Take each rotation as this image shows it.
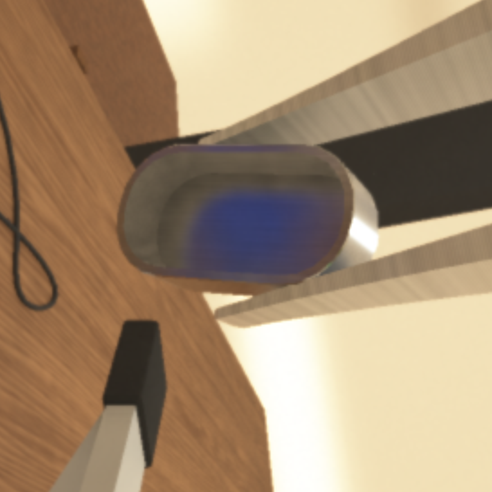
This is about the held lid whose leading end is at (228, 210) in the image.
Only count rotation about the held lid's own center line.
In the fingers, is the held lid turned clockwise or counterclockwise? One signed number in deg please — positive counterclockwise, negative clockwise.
-18.2
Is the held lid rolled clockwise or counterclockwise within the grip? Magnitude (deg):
Clockwise, 18.2 degrees
